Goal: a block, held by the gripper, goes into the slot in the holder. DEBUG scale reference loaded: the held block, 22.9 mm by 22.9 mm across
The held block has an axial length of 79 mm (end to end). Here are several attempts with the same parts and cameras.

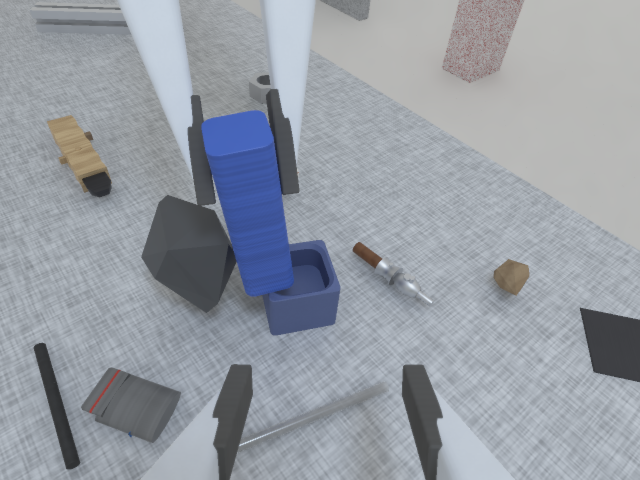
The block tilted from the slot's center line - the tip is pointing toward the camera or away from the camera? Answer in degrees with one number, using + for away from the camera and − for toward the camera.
1
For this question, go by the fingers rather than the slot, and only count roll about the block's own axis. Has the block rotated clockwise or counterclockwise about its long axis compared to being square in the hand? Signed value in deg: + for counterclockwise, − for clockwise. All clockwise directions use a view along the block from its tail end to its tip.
0
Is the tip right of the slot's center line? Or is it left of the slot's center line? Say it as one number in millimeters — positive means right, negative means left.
-15
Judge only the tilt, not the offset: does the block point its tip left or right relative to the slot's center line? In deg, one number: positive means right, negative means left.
6
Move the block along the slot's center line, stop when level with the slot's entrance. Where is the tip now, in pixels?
(266, 275)

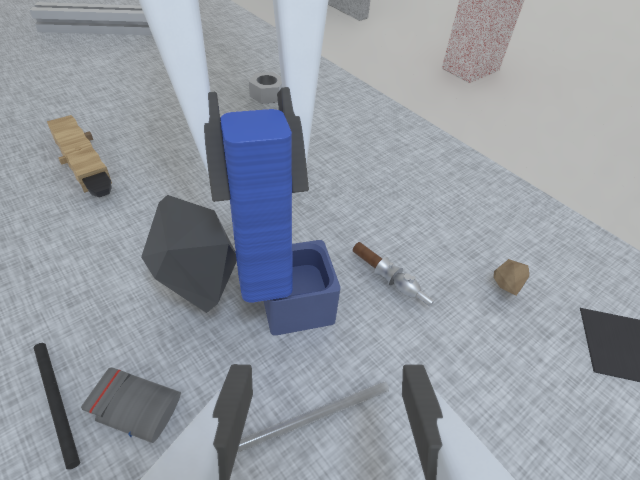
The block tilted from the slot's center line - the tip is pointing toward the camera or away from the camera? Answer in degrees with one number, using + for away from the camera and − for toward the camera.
-6
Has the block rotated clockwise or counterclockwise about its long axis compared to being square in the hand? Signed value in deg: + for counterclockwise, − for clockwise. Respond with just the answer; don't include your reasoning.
0
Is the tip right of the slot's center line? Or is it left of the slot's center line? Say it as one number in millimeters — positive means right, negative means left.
-16
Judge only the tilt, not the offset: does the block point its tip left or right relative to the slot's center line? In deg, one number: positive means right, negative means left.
1
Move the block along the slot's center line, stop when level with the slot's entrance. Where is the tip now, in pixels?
(265, 283)

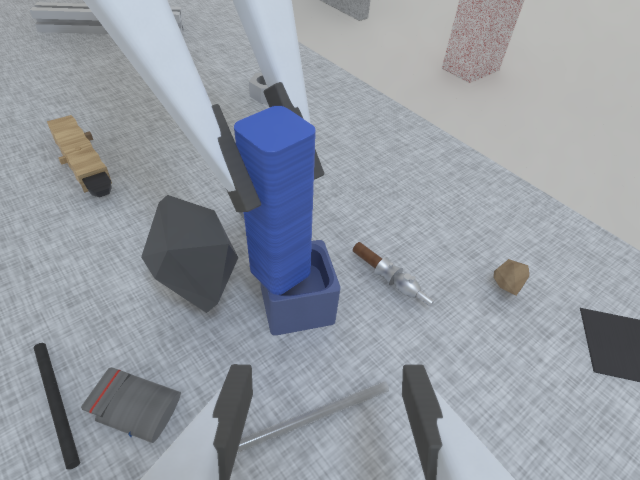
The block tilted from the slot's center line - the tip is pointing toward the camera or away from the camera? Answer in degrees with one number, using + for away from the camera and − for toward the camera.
0
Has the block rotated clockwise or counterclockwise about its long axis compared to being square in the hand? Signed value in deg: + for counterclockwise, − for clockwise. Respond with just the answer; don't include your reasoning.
3
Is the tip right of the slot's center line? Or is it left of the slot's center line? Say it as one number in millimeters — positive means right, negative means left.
-9
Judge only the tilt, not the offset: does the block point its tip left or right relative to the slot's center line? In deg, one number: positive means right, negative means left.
1
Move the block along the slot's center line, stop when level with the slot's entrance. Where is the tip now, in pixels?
(280, 271)

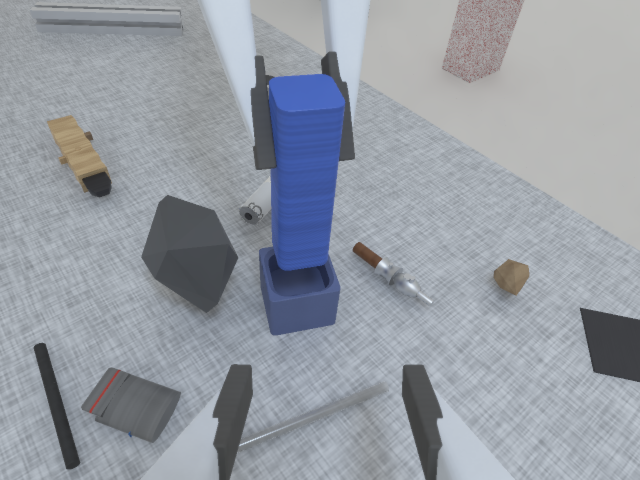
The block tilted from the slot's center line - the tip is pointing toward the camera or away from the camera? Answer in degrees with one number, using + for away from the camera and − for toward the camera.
0
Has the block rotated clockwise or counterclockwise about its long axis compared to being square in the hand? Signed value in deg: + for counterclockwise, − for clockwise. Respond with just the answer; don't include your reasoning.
0
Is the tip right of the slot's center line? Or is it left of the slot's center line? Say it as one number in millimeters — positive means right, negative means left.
0
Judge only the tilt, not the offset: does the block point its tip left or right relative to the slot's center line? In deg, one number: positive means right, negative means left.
0
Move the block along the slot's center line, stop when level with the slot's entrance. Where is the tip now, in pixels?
(298, 268)

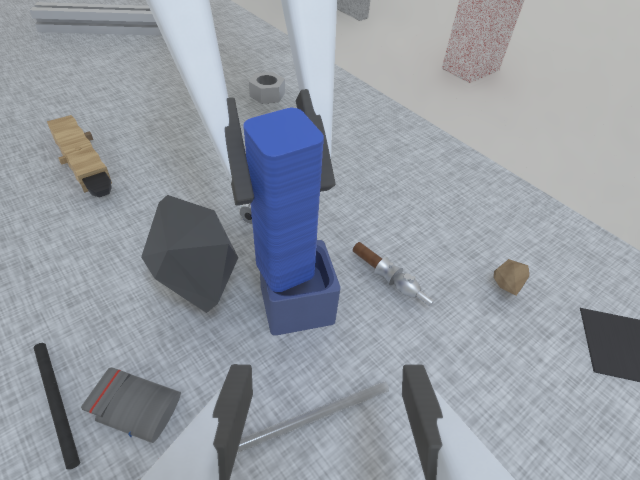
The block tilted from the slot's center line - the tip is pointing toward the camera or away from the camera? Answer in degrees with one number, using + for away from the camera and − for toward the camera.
3
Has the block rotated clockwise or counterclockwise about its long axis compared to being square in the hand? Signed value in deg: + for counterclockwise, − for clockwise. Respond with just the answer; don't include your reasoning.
12
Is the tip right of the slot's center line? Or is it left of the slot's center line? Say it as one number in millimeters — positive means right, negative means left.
-6
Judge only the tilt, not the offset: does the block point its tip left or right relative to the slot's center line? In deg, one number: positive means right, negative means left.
1
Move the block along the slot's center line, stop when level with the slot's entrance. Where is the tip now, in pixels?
(285, 270)

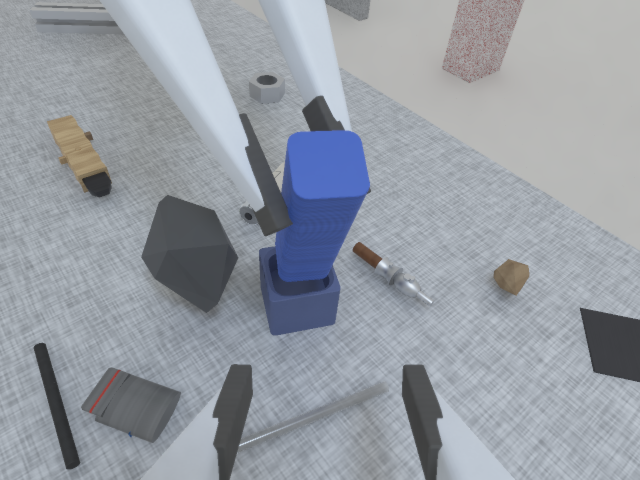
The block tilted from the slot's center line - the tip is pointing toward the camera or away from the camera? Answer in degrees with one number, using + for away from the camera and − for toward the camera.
21
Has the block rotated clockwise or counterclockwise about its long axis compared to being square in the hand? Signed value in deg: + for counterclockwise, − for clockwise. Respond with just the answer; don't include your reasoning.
-25
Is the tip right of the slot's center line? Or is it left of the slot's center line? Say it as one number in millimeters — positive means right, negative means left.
1
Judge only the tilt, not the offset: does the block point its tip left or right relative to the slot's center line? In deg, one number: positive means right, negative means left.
-5
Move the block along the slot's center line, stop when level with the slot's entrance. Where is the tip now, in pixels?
(301, 276)

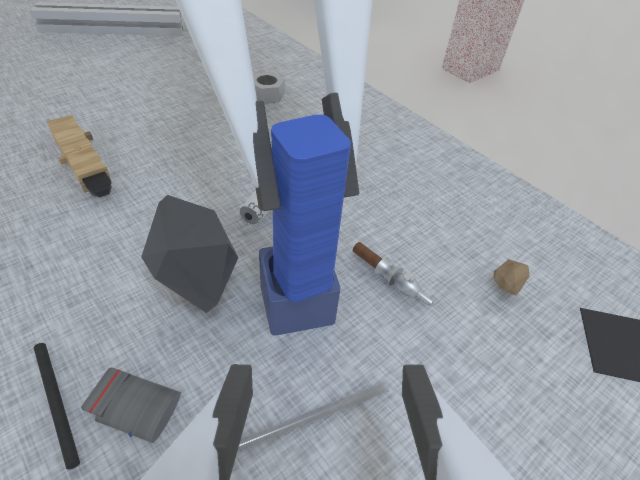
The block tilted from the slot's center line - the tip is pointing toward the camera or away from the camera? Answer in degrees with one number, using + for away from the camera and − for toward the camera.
0
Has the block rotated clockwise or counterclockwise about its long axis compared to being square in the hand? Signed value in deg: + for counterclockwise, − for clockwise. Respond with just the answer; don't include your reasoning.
9
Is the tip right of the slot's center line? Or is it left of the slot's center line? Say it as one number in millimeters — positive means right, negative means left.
2
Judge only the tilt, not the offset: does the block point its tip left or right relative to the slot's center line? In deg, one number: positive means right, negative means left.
0
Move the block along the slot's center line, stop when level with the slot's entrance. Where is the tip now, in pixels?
(302, 280)

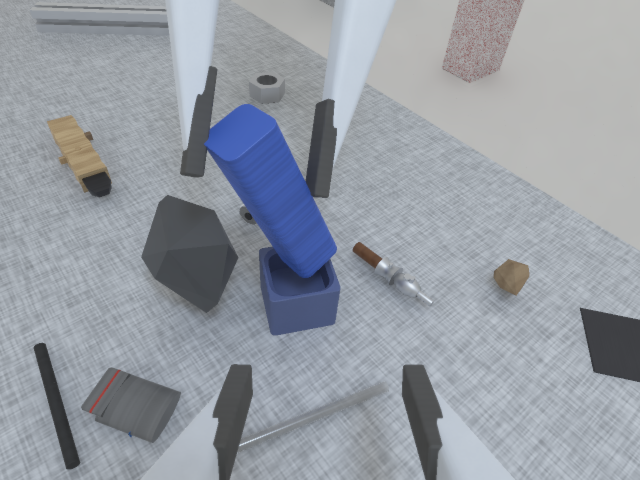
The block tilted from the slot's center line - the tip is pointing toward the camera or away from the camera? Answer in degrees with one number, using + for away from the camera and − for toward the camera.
8
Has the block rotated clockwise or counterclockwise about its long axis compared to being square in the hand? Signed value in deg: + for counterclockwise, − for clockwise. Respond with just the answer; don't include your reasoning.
28
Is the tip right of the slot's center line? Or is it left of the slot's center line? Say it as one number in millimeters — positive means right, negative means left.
4
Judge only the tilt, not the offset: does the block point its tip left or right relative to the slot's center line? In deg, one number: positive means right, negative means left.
20
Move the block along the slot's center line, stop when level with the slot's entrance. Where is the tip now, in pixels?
(308, 259)
